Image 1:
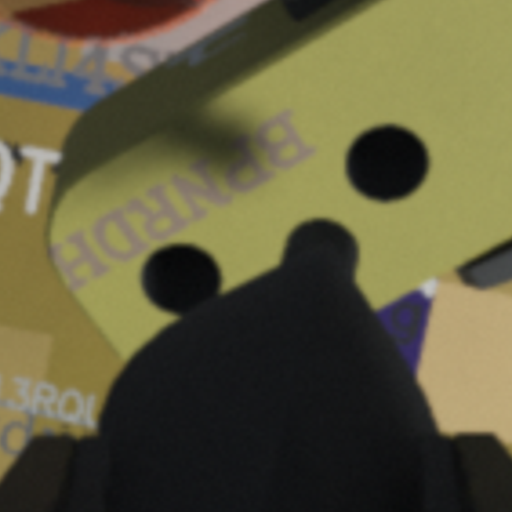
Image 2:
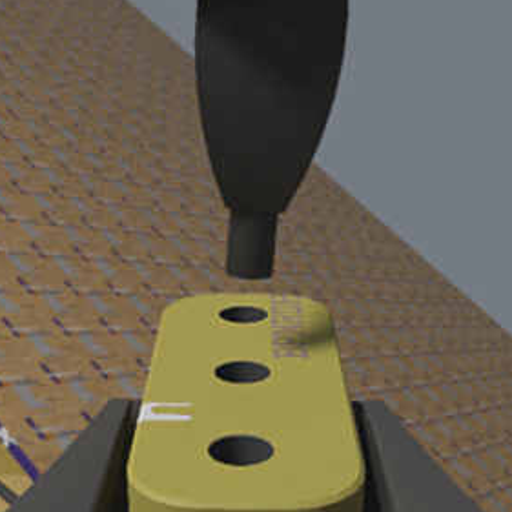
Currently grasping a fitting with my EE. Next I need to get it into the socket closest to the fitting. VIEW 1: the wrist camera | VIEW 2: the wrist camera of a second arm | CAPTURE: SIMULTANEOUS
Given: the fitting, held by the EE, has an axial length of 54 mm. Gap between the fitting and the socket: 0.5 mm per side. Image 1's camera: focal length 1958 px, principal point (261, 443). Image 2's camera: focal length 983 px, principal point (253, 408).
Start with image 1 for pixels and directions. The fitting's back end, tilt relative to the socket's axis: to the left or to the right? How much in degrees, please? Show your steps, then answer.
Tip at (322, 250)
30 mm back along its center line: (277, 432)
If it were straight, that would be at (333, 435)
The difference has a component of 55.5 px to the left
At about 13.51 px/mm, that's 55.5 / 13.51 = 4.1 mm
Its back end leans asin(4.1 / 30) = 8° that way, so its tip points to the right
Final answer: Left, 8°
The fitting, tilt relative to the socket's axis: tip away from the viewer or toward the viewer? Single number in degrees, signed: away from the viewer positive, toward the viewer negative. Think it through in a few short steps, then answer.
If it were straight, the fitting would be seen about 27° from end-on
It's seen about 27° from end-on
Its back end leans 27 - 27 = 0°
Final answer: 0
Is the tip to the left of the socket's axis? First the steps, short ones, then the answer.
Tip at (322, 250), socket at (387, 163)
Gap along the axis ≈ 11.6 mm
Pushed straight in, it lands at (318, 193)
Its miss has a component of 70.6 px to the left
Scale that way ≈ 10.95 px/mm
Offset = 70.6 / 10.95 = 6.4 mm
Final answer: Yes
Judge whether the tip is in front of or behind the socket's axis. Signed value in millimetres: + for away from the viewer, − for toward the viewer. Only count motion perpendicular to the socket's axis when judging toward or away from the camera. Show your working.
Image 1: tip at (322, 250), socket at (387, 163)
Image 2: tip at (248, 274), socket at (242, 371)
Let g be the gap along the axis, d the offset away from image 1's camera, and s the offset to the right in image 1
s ≈ -6.4 mm
In image 1 it looks 6.6 mm out along the axis: 0.42 g + 0.91 d + 0.04 s = 6.6
In image 2 it looks 13.4 mm out along the axis: 0.91 g + 0.18 d - 0.36 s = 13.4
Solving: g = 11.8 mm, d = 2.1 mm
Final answer: +2.1
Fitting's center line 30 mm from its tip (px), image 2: (268, 43)
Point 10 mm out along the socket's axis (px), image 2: (242, 302)
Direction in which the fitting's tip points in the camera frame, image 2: [-0.09, 0.94, 0.33]
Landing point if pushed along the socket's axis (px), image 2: (248, 352)
